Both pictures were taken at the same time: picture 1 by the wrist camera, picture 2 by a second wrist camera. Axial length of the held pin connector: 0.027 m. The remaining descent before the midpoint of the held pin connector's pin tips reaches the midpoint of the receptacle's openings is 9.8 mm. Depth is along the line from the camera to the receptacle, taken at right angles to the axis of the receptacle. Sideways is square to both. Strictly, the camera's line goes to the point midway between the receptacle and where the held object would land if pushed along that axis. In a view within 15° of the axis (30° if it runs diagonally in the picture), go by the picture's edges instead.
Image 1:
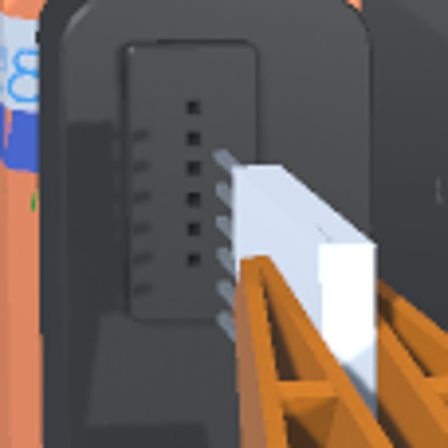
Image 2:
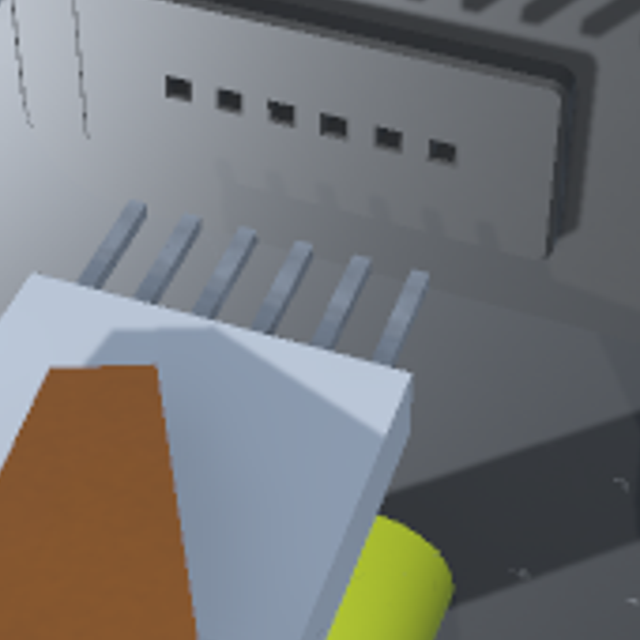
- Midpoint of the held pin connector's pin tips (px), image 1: (222, 236)
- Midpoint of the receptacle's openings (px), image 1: (194, 185)
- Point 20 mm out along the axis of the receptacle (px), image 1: (272, 265)
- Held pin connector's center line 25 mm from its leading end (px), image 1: (340, 362)
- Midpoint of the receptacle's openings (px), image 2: (308, 120)
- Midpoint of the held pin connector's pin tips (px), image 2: (276, 241)
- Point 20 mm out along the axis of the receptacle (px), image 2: (177, 351)
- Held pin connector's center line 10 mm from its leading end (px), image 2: (209, 366)
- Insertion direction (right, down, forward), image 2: [0.34, -0.53, 0.78]
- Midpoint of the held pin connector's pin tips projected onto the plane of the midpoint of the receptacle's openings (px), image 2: (333, 136)
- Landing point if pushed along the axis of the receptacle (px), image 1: (187, 199)
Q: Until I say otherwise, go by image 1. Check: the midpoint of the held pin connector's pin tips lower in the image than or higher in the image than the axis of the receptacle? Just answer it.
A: Lower
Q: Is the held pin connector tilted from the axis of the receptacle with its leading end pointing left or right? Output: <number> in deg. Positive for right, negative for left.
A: 0
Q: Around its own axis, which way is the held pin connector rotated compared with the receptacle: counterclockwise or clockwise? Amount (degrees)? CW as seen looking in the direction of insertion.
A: Counterclockwise, 1°
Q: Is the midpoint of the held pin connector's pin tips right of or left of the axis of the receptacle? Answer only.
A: Left
